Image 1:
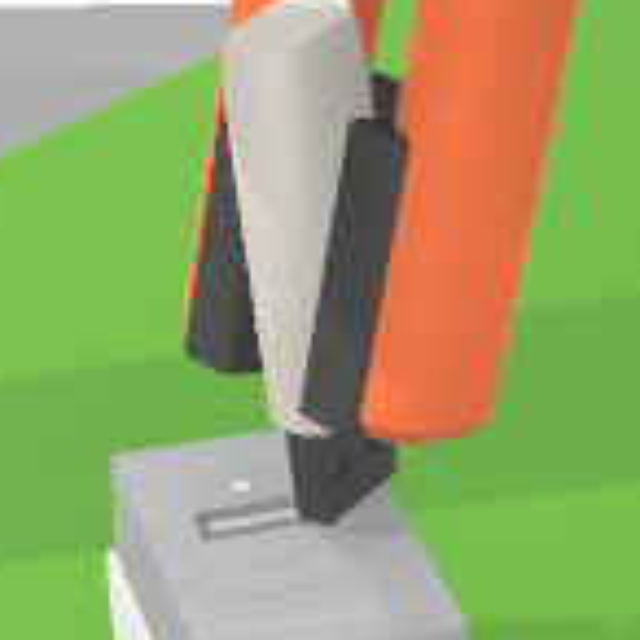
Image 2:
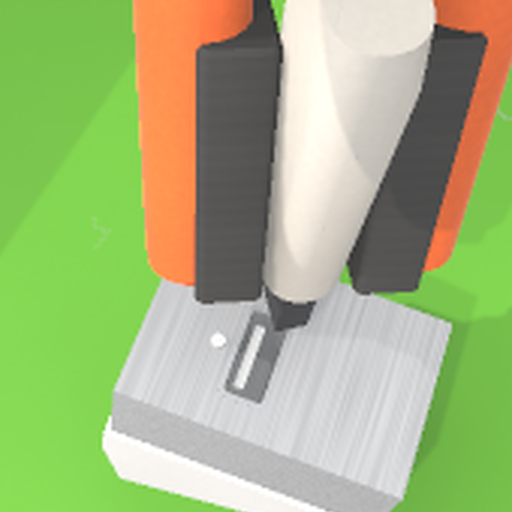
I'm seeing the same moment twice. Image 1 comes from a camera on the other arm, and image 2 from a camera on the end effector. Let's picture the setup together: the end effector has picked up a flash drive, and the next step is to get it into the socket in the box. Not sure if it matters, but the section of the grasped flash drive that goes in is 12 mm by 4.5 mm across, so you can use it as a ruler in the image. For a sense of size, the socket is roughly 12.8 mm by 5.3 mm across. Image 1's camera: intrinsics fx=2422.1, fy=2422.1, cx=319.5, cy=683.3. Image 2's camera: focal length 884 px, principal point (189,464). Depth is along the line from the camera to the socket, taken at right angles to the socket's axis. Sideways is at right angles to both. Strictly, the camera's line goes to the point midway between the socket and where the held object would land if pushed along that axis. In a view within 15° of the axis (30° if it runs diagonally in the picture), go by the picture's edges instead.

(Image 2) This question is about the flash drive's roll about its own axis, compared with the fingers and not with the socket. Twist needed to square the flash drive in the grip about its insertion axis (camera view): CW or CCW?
CW

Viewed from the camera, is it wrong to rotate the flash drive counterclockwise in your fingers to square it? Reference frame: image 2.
Yes

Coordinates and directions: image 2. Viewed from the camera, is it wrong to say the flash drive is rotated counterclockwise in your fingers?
No

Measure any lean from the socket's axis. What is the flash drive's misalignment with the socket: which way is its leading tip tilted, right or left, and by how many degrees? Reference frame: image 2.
Right, 2 degrees

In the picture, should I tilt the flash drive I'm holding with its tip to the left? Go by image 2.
Yes

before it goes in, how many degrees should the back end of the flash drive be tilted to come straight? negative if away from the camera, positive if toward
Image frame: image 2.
-7°

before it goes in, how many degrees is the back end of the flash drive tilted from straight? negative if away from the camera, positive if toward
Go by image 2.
+7°

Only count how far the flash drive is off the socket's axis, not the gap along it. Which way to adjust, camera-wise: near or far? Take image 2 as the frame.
Near.

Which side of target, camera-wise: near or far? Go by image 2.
Far.

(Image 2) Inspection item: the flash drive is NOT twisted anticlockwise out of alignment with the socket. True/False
False
